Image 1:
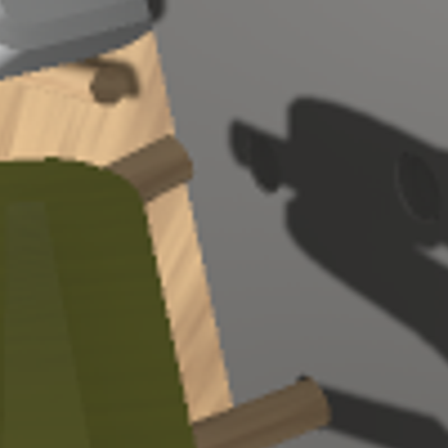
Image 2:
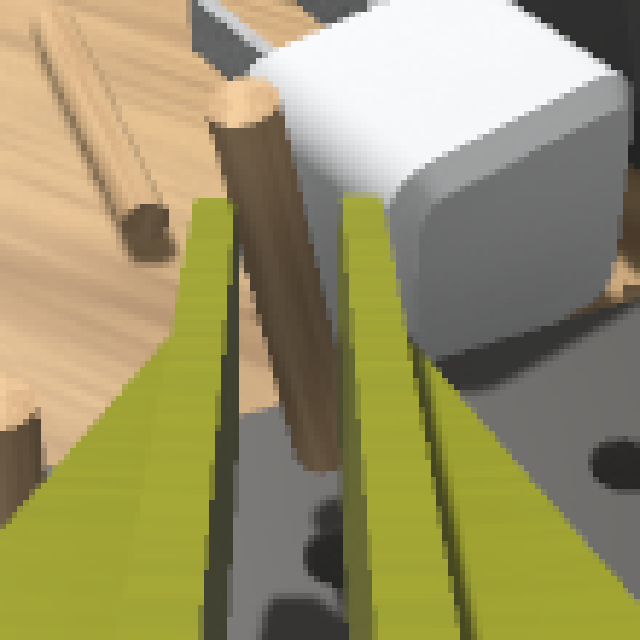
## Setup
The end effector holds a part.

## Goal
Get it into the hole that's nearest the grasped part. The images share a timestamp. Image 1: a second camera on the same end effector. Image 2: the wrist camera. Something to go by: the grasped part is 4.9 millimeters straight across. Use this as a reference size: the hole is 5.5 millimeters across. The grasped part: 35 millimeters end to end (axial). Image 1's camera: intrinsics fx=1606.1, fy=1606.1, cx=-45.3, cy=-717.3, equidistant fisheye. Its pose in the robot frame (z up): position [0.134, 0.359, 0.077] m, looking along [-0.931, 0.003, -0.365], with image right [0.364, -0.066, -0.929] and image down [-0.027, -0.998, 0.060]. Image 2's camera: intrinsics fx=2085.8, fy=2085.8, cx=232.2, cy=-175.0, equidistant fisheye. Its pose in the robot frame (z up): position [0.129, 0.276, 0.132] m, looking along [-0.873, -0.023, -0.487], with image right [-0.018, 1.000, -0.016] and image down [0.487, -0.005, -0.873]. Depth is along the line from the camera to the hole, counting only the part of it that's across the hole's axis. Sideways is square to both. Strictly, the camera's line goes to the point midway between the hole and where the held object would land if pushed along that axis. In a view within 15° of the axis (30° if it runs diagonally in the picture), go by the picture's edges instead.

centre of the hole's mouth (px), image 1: (262, 164)
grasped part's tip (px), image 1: (178, 157)
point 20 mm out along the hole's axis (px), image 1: (56, 229)
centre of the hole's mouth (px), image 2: (342, 557)
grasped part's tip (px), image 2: (325, 448)
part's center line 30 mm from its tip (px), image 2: (256, 161)
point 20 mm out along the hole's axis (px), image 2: (347, 367)
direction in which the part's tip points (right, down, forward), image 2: [0.18, 0.83, 0.53]
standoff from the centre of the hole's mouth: 0.0046 m
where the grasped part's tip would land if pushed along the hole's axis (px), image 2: (325, 489)
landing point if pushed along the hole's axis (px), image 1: (222, 143)
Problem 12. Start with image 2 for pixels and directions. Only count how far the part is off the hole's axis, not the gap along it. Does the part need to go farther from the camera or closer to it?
Closer to the camera, by 7.0 mm.
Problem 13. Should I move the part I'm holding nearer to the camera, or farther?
I should move it nearer.
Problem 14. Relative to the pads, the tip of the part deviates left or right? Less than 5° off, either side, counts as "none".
right
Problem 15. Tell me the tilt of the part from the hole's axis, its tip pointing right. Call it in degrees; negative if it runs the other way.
+9
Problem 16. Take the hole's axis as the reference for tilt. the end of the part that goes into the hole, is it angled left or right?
right
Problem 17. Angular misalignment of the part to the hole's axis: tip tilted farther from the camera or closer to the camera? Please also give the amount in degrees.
farther, 4°
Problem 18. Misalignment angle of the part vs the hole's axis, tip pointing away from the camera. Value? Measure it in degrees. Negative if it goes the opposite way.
+4
